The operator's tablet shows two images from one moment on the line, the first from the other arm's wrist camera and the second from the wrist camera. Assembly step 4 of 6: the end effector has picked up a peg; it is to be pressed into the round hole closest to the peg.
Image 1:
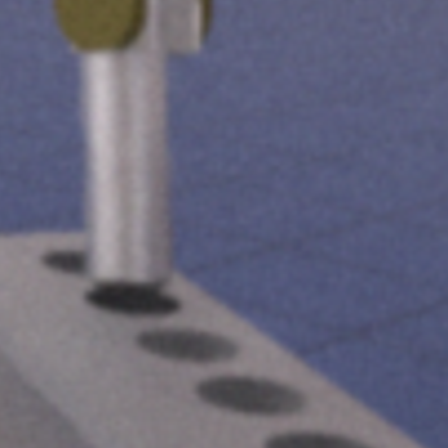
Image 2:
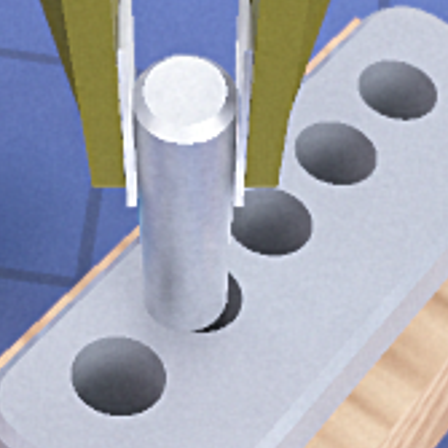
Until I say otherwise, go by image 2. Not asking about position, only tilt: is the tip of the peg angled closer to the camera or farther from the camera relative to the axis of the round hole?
Farther

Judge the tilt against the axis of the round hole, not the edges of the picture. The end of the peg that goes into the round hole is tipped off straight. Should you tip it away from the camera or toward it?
toward

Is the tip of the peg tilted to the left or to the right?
The tip is tilted to the right.

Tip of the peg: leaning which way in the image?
Right

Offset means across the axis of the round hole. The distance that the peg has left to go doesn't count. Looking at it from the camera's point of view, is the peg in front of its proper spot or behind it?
front

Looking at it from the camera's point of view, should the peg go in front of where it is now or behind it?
behind
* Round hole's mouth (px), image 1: [132, 301]
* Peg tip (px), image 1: [130, 287]
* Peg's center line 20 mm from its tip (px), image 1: [125, 104]
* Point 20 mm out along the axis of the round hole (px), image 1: [139, 119]
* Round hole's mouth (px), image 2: [197, 295]
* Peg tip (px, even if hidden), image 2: [185, 299]
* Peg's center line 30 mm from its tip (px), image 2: [185, 151]
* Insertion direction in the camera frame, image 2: [-0.12, 0.48, 0.87]
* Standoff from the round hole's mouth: 0.9 mm
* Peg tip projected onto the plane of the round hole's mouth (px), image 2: [184, 303]
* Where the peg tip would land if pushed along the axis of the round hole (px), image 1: [129, 295]

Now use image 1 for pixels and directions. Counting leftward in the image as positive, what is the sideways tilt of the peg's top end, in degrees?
4°

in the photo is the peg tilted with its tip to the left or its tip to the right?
right
